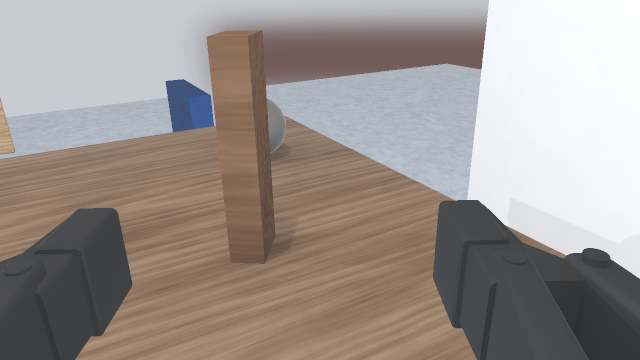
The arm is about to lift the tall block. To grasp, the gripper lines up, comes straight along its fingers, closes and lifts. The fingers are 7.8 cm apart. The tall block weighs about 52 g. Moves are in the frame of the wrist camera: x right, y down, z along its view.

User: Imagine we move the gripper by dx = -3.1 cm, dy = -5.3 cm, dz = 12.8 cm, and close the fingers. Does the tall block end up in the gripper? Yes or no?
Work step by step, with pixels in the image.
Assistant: Open fingertips: [166, 111] and [315, 108]
Their height above the table: 8.9 cm
Way in: clear.
The fingers overlap it by 0.9 cm from their tips.
Width at the pads: 2.0 cm
Once gripped, the pads press on it head-on.
Weight: about 52 g
Center of mass: [245, 150]
The pads can hold that.
Answer: Yes
